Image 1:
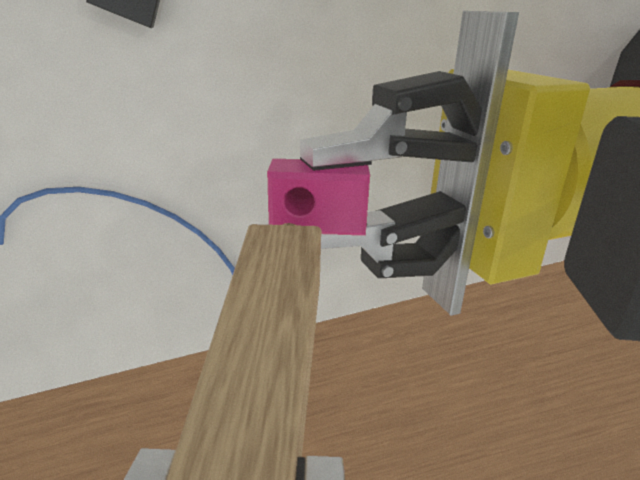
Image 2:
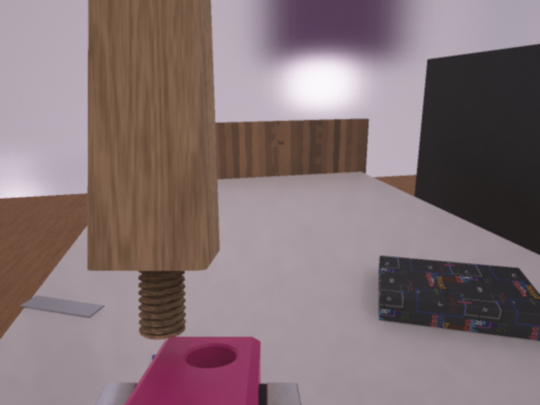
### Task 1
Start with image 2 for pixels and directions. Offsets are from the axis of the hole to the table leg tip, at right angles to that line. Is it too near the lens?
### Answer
No

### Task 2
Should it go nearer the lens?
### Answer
Yes

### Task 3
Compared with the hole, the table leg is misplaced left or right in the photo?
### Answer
Left

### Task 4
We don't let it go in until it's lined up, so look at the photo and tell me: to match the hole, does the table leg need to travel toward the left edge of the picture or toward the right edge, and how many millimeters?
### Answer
Toward the right edge, 10.0 mm
